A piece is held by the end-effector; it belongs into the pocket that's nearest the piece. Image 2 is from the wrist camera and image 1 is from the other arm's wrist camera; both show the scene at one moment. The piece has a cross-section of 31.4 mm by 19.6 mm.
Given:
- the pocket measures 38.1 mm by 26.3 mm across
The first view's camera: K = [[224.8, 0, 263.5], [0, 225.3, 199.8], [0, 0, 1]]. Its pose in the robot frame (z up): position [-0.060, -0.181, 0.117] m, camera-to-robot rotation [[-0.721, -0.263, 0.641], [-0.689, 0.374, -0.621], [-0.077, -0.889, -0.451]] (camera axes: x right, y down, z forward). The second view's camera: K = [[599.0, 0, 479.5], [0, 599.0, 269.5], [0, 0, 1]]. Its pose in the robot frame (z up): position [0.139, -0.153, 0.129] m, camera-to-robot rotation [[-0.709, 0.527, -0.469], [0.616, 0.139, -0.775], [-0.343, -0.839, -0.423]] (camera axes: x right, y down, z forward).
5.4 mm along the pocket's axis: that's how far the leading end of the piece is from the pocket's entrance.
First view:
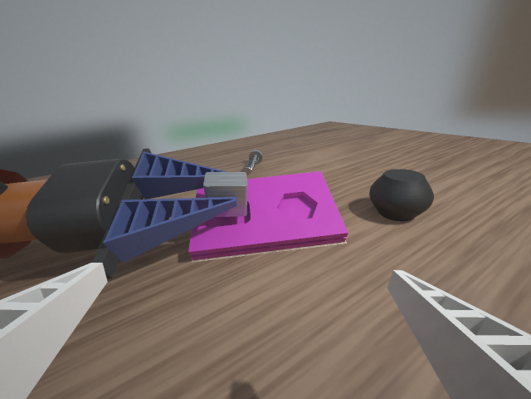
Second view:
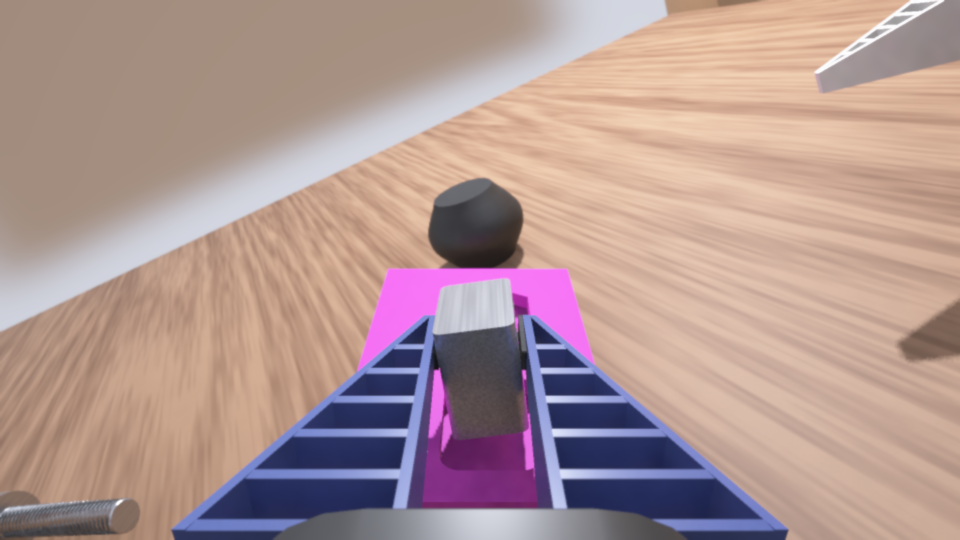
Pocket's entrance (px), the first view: (227, 213)
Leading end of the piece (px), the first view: (227, 208)
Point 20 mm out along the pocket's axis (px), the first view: (223, 196)
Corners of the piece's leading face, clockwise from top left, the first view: (208, 201), (245, 201), (246, 216), (206, 217)
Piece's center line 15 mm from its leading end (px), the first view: (226, 194)
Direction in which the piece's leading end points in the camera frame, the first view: [-0.07, 0.79, 0.61]
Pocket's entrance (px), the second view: (489, 418)
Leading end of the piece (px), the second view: (490, 402)
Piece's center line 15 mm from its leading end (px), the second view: (482, 353)
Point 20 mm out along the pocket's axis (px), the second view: (490, 359)
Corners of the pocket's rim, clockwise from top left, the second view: (445, 376), (531, 376), (543, 470), (437, 470)
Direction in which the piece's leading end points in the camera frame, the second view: [0.15, 0.93, 0.33]
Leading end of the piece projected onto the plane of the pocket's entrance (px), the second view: (490, 417)
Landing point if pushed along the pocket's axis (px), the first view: (228, 213)
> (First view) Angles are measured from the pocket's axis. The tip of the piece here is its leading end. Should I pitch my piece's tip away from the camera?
Yes.
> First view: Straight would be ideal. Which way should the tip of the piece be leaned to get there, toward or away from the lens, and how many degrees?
Away from the lens, 7°
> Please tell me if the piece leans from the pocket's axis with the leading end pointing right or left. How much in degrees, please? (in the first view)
9 degrees left
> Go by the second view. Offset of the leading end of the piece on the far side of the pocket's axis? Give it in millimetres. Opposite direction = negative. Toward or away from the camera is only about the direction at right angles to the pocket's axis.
0.6
